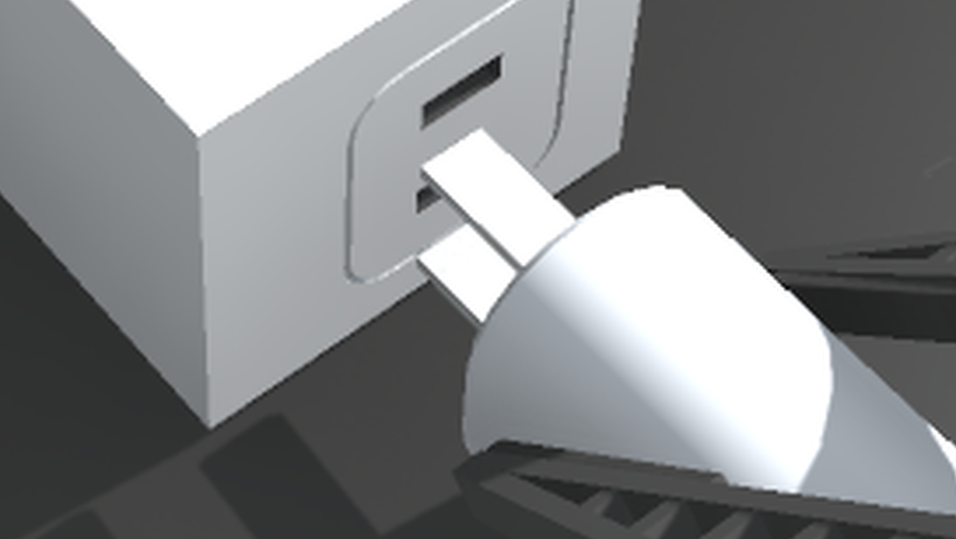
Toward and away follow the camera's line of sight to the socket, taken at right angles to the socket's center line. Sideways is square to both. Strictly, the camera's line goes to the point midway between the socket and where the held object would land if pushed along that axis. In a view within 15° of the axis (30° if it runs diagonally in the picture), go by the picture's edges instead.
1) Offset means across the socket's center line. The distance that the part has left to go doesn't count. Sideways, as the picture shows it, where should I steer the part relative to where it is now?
Further right

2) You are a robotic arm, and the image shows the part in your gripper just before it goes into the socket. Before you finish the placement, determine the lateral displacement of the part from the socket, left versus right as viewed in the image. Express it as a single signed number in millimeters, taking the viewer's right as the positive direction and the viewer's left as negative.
-4.3 mm

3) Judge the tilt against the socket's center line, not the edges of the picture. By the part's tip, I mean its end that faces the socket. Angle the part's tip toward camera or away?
toward

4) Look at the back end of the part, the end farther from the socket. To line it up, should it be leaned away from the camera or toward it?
Away
